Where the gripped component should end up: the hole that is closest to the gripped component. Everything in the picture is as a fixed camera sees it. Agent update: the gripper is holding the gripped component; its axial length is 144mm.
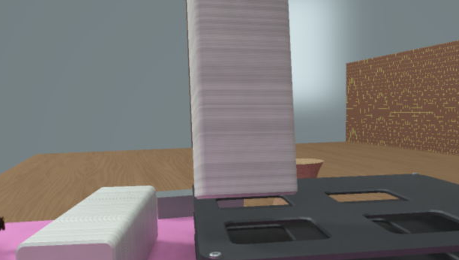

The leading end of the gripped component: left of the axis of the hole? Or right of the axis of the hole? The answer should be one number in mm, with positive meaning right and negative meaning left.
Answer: -13
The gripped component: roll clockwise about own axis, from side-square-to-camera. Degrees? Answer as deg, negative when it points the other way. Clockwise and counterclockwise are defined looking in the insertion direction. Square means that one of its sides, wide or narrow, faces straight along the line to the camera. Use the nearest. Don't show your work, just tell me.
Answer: -11
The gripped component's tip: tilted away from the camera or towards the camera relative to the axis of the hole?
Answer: towards
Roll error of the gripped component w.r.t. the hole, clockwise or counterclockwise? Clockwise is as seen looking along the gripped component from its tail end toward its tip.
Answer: counterclockwise
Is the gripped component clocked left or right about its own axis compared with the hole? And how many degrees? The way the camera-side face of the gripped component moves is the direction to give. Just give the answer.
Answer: right, 4°
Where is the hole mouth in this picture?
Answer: (274, 229)
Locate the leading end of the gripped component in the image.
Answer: (243, 196)
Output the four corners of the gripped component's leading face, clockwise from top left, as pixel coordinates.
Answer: (197, 199), (205, 198), (296, 194), (274, 195)
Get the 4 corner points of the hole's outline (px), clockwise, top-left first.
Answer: (224, 221), (308, 216), (333, 238), (233, 244)
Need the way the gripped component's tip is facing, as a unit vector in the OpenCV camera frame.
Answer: [0.05, 1.00, -0.03]
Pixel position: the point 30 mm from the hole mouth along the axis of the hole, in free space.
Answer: (273, 160)
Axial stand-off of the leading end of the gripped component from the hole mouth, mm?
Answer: 15 mm
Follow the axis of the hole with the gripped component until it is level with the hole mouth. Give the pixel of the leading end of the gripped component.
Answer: (244, 230)
